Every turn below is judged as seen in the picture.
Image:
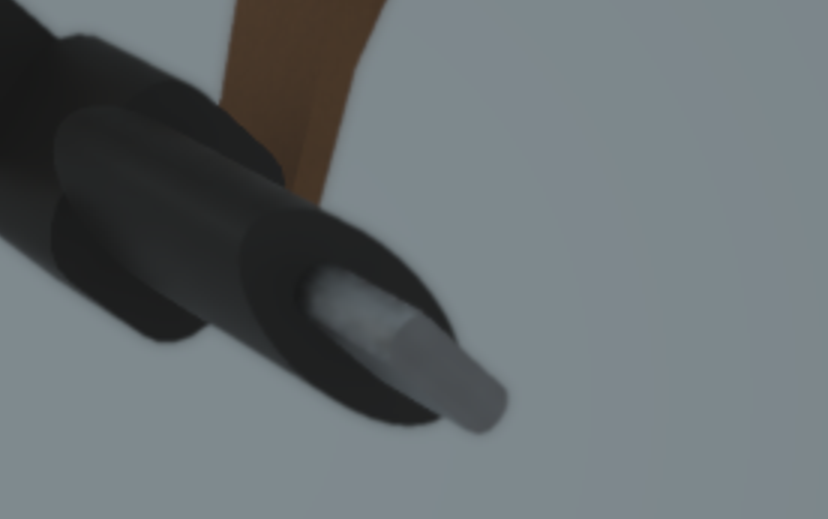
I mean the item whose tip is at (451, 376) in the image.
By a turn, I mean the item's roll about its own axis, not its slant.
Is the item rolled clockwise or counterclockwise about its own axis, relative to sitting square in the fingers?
Clockwise
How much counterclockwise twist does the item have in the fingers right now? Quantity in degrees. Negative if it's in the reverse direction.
-15
